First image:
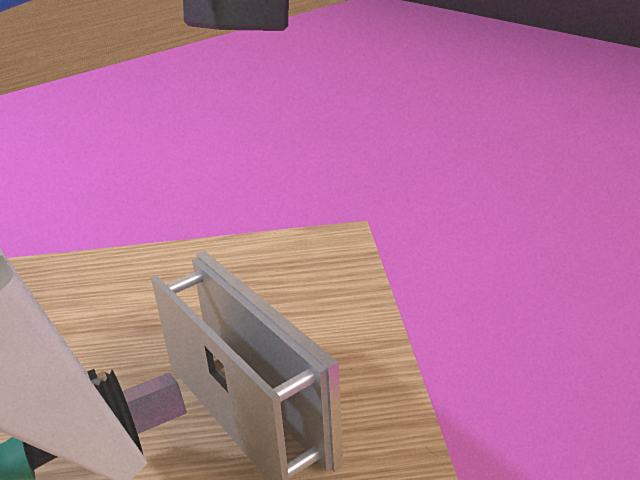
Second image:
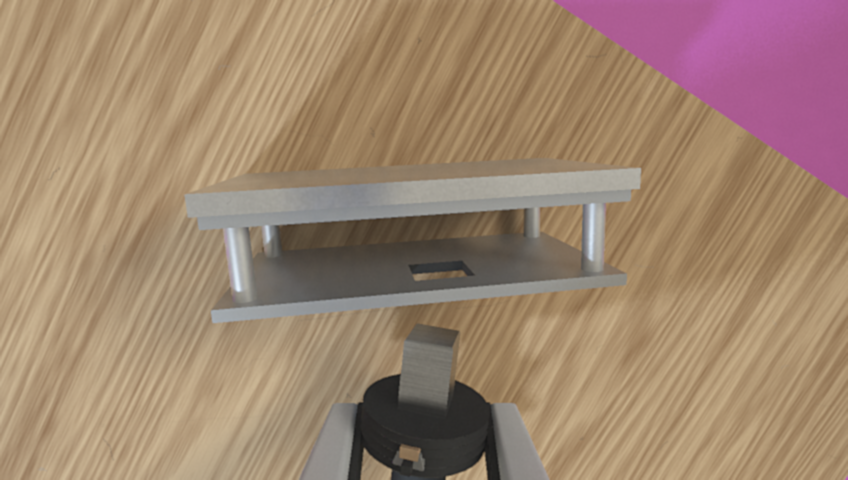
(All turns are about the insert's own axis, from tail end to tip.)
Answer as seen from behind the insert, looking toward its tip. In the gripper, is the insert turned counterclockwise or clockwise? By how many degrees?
12.7 degrees counterclockwise

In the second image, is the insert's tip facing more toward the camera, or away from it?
Toward

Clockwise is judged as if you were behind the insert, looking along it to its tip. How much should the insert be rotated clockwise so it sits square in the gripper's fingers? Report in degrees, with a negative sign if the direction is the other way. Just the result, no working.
+12.7

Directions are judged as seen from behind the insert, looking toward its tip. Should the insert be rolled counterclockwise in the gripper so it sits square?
No
